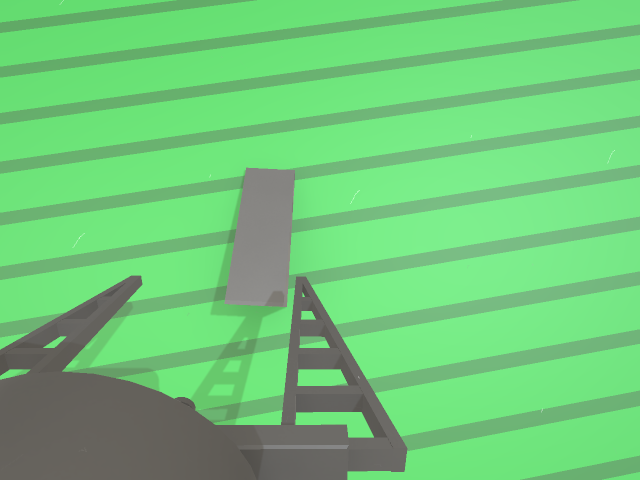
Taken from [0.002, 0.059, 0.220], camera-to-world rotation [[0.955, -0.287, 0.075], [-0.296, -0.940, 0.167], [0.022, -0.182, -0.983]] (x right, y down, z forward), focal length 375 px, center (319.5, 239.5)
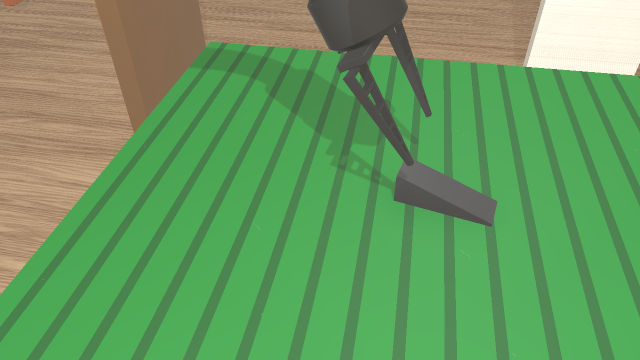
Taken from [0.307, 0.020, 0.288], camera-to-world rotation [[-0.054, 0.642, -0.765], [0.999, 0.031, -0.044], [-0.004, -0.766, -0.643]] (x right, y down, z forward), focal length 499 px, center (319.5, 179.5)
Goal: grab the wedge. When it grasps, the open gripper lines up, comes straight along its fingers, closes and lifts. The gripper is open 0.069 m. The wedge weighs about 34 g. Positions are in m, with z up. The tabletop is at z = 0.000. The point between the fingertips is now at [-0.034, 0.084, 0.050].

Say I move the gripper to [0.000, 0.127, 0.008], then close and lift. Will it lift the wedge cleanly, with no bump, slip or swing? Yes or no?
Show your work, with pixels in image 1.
Open fingertips: [216, 196] and [334, 197]
Their height above the table: 0.008 m
Way in: clear.
The fingers overlap it by 0.004 m from their tips.
Width at the pads: 0.029 m
Once gripped, the pads press on it about 10° from head-on.
Weight: about 34 g
Center of mass: [262, 251]
The pads can hold that.
Answer: Yes

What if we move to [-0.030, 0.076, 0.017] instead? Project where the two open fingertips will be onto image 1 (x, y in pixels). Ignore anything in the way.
[180, 296] and [310, 297]

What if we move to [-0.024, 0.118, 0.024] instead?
[167, 216] and [297, 217]

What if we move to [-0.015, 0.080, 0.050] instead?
[186, 275] and [339, 276]

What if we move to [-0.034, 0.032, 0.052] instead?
[166, 399] and [331, 398]
